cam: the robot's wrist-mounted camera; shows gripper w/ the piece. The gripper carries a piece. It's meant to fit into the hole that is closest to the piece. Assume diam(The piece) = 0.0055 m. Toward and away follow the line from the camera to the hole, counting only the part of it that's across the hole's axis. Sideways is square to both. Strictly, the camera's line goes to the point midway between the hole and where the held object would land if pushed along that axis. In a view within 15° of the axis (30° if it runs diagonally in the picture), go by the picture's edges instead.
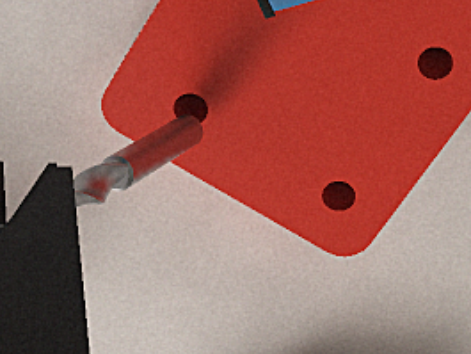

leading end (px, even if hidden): (189, 129)
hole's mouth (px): (190, 109)
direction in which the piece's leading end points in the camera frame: [0.28, -0.20, 0.94]
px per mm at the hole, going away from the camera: 5.4
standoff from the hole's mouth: 2 mm
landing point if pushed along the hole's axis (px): (191, 123)
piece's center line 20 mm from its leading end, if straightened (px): (168, 185)
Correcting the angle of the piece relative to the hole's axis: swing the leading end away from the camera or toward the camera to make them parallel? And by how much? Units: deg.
toward, 3°
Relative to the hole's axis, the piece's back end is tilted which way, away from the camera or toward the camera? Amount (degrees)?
toward, 3°
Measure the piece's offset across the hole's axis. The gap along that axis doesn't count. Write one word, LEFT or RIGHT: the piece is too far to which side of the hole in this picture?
RIGHT
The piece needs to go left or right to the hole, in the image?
Left
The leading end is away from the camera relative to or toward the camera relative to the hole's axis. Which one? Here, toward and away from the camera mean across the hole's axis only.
away
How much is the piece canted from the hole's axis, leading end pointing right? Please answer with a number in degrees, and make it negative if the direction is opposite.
17
